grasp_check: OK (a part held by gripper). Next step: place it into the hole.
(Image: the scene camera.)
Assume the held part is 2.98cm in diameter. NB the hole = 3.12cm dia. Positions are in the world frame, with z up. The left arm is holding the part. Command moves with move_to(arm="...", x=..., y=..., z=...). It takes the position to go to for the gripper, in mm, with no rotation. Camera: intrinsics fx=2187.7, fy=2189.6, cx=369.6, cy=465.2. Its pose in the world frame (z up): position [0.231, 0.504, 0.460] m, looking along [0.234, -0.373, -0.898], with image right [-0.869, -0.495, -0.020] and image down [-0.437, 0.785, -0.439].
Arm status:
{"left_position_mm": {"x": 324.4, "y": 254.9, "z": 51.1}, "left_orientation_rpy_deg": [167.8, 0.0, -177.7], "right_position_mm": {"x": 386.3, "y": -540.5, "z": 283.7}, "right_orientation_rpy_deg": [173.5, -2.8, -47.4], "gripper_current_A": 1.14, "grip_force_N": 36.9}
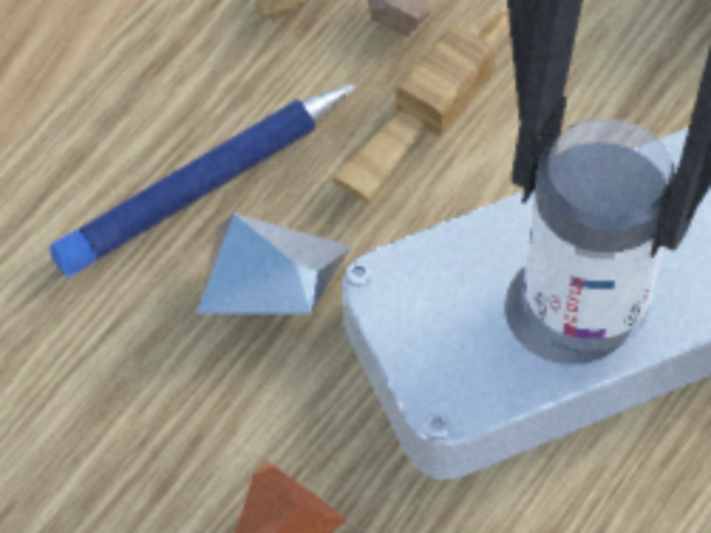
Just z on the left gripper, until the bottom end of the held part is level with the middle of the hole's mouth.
move_to(arm="left", x=324.4, y=254.9, z=47.7)
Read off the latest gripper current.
1.14 A
